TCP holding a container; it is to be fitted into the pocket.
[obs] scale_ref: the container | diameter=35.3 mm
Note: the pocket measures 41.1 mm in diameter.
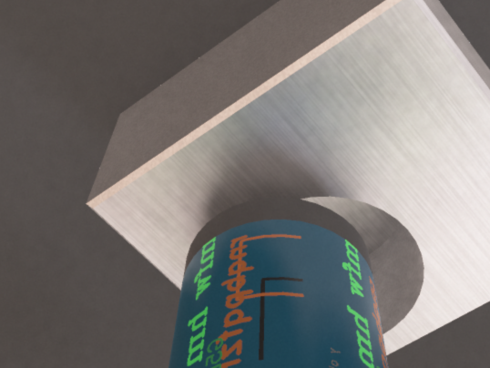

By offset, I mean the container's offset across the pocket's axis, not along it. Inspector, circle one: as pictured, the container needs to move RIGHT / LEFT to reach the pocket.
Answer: Right

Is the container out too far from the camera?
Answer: No
